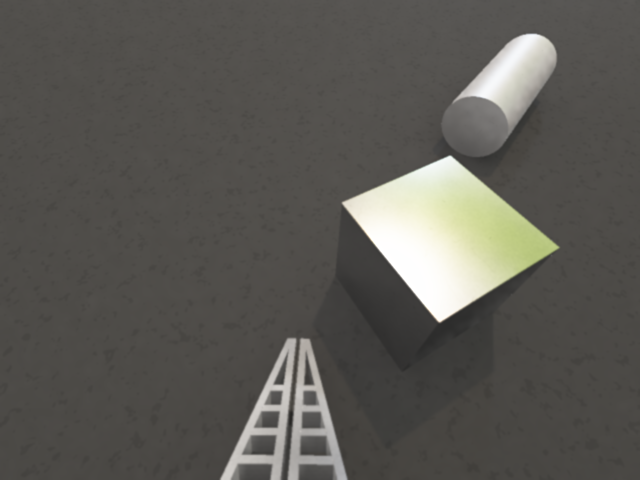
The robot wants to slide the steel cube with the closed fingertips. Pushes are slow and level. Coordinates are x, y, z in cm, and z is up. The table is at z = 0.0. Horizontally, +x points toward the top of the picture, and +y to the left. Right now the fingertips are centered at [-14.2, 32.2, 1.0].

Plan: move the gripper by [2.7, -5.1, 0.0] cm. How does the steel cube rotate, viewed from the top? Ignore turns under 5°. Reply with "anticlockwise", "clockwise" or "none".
none
